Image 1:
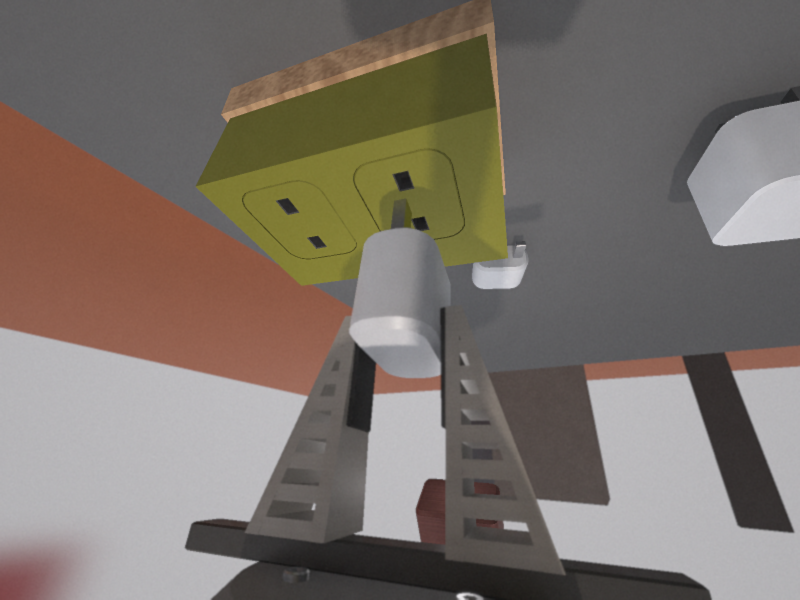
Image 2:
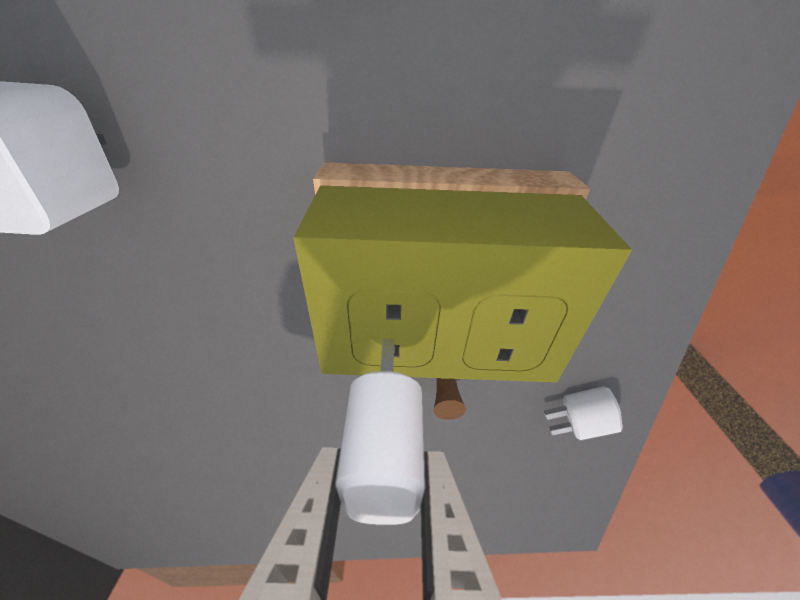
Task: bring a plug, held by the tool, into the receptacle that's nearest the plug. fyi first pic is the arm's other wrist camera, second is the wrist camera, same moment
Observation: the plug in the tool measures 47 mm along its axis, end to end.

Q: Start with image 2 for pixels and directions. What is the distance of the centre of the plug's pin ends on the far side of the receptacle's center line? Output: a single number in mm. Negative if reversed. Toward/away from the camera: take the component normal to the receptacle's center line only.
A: 1.6
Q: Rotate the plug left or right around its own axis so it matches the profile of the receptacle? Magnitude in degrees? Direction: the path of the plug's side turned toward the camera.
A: 0.0°
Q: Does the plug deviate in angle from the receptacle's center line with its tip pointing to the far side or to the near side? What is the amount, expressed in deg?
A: near side, 2.4°
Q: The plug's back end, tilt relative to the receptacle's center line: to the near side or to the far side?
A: far side
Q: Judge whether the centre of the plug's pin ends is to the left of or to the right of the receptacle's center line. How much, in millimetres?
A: left, 1.1 mm
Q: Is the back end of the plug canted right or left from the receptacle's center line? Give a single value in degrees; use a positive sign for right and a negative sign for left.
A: 0.1
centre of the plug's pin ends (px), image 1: [412, 229]
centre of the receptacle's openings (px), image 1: [412, 204]
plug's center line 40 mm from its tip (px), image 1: [405, 334]
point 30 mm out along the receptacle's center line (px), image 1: [408, 272]
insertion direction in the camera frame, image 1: [0.06, -0.87, 0.49]
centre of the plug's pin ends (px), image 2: [388, 362]
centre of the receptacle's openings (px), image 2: [393, 332]
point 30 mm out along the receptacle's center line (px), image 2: [389, 399]
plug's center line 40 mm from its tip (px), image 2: [381, 480]
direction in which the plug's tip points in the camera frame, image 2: [0.02, -0.69, 0.73]
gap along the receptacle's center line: 13.6 mm
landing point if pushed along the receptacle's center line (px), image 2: [390, 335]
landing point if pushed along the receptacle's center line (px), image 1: [414, 200]
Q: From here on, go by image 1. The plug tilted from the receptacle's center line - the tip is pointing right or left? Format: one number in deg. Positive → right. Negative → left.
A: 0.8
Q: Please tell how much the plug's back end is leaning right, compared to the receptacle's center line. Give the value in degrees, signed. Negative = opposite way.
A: -0.8
